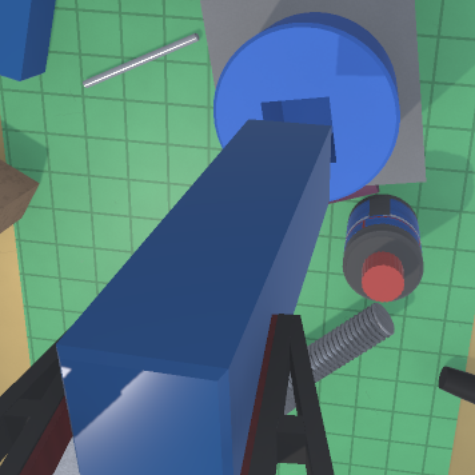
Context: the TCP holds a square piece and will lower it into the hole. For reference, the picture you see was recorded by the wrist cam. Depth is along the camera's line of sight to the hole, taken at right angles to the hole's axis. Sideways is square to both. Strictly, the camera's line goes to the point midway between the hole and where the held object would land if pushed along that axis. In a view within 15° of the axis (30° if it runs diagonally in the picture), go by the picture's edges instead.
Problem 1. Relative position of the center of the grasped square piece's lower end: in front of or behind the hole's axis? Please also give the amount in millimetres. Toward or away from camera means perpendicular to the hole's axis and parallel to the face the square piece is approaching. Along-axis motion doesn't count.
In front, 3.3 mm
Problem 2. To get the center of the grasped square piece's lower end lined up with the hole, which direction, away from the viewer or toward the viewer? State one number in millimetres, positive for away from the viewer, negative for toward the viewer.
3.3
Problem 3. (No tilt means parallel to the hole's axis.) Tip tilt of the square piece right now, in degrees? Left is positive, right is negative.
-2°
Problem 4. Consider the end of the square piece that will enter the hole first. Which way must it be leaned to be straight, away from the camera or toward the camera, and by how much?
Away from the camera, 4°
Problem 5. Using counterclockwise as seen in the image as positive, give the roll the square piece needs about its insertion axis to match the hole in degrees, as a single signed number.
8
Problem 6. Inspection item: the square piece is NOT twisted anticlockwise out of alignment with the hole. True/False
True
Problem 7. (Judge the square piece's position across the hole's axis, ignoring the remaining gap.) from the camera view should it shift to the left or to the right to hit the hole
to the left
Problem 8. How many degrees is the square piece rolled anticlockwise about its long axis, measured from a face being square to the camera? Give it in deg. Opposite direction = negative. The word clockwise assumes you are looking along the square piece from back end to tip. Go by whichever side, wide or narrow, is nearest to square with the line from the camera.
25
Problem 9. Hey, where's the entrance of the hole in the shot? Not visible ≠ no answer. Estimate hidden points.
x=299, y=132
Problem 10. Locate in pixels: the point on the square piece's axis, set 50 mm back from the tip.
x=229, y=273
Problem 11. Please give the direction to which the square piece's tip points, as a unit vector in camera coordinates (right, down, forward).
[0.15, -0.34, 0.93]
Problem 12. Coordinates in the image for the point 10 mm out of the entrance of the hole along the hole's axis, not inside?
x=294, y=143
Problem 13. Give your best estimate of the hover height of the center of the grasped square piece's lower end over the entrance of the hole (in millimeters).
30.7 mm
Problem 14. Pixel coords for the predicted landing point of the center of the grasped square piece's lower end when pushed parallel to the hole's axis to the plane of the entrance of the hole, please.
x=305, y=124
